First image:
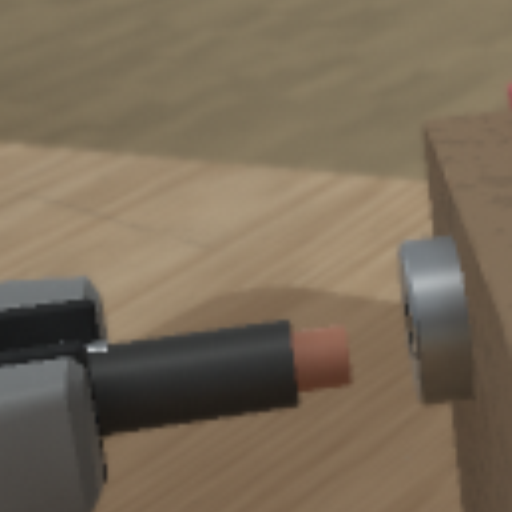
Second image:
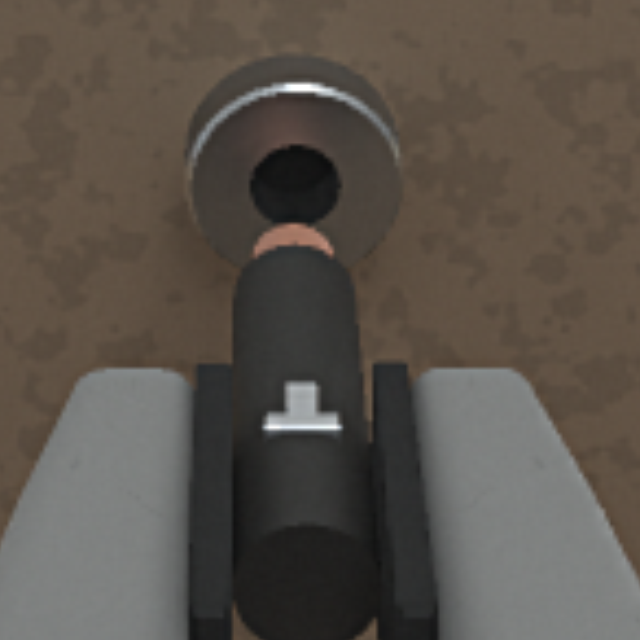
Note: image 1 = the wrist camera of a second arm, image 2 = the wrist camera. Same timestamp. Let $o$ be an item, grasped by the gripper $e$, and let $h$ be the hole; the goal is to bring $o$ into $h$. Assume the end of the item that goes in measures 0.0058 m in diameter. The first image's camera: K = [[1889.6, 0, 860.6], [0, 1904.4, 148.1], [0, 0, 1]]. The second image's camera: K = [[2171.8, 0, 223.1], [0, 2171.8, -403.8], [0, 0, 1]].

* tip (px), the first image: [348, 354]
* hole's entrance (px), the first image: [408, 324]
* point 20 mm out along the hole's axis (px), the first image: [192, 357]
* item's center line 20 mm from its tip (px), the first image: [130, 386]
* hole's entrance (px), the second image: [295, 186]
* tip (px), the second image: [292, 259]
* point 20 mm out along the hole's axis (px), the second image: [310, 344]
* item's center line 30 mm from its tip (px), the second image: [305, 541]
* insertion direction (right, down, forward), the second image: [-0.02, -0.24, 0.97]
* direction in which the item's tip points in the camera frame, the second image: [0.01, -0.24, 0.97]
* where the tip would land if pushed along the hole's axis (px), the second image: [289, 216]
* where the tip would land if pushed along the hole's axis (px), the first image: [410, 345]
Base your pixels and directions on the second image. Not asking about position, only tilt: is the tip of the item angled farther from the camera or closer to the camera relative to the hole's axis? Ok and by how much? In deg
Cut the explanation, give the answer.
farther, 0.1 degrees
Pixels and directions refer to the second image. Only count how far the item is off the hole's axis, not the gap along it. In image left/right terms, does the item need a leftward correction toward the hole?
No
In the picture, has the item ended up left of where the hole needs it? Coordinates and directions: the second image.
Yes
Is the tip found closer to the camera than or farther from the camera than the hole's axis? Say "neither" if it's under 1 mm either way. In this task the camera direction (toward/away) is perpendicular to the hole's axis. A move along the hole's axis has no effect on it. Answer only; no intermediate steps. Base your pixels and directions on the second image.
farther
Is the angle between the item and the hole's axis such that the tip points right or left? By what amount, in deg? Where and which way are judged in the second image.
right, 1.3 degrees
